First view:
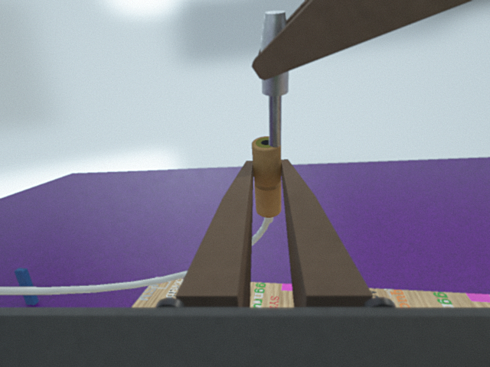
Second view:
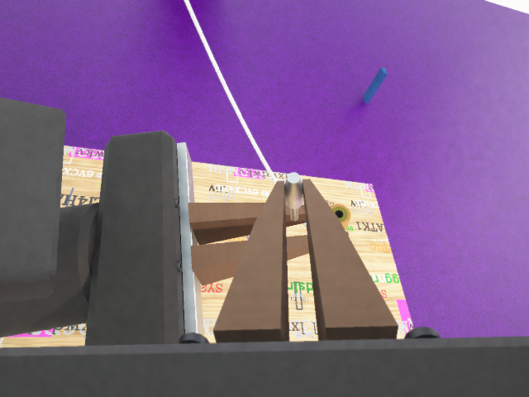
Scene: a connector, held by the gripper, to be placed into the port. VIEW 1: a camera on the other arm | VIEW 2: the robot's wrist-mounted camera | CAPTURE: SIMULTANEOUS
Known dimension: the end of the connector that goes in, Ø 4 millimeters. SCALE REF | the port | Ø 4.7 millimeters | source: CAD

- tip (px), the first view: (275, 145)
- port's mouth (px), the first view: (266, 142)
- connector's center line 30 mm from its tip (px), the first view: (275, 47)
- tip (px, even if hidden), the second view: (294, 217)
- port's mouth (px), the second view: (338, 214)
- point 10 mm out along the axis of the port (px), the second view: (341, 205)
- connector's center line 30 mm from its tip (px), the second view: (293, 188)
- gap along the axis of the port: 12.4 mm
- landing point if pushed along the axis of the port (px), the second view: (294, 227)
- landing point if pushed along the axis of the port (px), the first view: (275, 176)
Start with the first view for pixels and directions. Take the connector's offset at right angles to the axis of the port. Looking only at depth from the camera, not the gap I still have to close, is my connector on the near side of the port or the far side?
It's on the near side.
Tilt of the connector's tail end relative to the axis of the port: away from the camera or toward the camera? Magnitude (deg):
toward, 1°
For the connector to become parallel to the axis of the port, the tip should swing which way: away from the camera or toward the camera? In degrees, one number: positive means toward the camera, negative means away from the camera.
1
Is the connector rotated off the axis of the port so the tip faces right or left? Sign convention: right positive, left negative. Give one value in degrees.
-1
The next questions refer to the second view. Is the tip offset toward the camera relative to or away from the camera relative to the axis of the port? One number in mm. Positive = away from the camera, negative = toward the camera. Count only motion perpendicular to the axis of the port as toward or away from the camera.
-12.4
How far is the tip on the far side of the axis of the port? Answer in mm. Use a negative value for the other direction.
-12.4
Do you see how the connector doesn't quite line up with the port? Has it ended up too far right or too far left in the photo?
It's ended up too far left.
